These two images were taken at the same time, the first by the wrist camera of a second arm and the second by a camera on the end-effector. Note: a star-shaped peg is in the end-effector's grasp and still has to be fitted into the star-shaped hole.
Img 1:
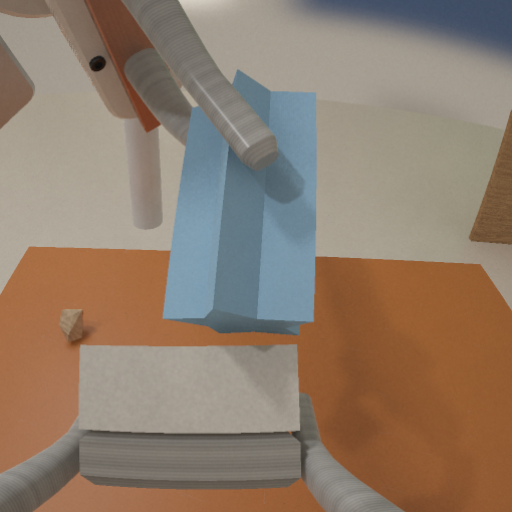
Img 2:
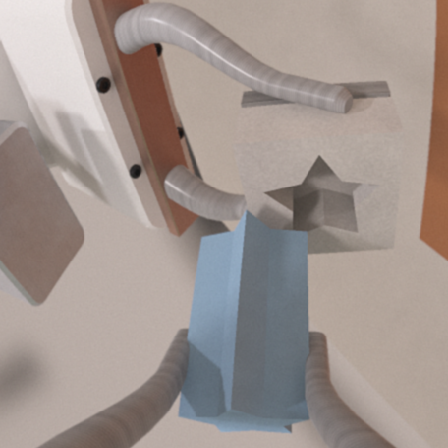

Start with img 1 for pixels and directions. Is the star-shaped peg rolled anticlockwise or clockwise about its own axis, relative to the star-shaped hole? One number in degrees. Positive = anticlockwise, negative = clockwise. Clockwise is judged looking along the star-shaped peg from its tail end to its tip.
0
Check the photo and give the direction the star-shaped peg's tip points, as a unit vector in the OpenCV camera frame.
[-0.07, 0.96, -0.28]
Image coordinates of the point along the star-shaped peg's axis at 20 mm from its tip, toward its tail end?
(249, 213)
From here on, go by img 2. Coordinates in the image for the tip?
(256, 244)
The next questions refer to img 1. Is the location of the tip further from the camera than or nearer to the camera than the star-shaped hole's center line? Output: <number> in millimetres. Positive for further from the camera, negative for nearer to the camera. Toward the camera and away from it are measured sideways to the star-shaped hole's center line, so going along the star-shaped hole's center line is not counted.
-17.0
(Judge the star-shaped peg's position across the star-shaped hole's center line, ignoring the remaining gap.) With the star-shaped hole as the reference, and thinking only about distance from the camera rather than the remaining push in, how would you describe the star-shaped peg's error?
Closer to the camera than the target
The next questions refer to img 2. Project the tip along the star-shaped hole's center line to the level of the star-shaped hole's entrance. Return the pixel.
(257, 233)
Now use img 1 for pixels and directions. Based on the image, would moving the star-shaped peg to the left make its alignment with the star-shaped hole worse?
No
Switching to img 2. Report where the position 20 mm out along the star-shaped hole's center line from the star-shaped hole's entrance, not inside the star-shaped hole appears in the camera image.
(326, 273)
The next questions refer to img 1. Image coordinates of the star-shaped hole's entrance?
(194, 355)
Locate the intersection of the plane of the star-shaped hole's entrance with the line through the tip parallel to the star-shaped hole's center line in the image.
(241, 346)
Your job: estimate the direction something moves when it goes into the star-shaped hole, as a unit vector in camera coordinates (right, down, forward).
[0.02, 0.96, -0.28]
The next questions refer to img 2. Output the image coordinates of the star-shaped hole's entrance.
(323, 202)
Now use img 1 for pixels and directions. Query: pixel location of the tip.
(241, 325)
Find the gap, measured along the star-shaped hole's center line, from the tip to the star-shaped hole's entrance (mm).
3.5 mm
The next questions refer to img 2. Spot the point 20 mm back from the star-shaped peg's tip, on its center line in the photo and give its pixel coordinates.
(251, 320)
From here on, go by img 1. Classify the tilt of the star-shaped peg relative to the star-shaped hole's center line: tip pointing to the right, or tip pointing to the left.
Left
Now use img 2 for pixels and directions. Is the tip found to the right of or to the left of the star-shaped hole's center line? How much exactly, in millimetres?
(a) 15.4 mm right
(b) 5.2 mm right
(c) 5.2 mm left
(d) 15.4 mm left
d
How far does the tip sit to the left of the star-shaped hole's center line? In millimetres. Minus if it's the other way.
15.4
